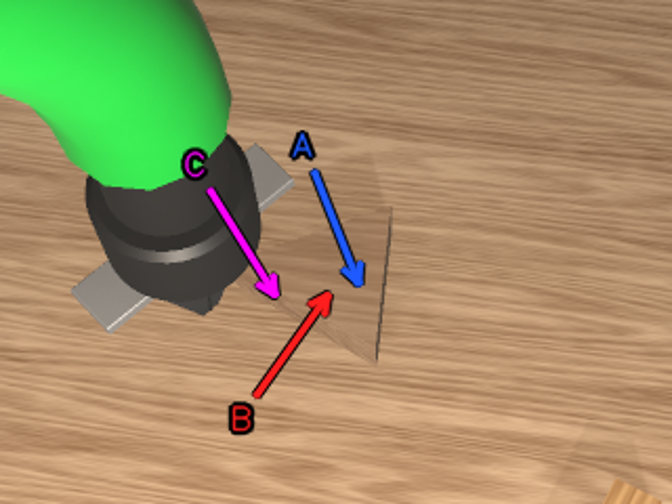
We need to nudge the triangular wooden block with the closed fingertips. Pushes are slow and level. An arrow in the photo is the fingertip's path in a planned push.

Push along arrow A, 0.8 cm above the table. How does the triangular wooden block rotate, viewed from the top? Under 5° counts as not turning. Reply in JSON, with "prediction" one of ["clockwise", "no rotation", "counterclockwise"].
{"prediction": "clockwise"}
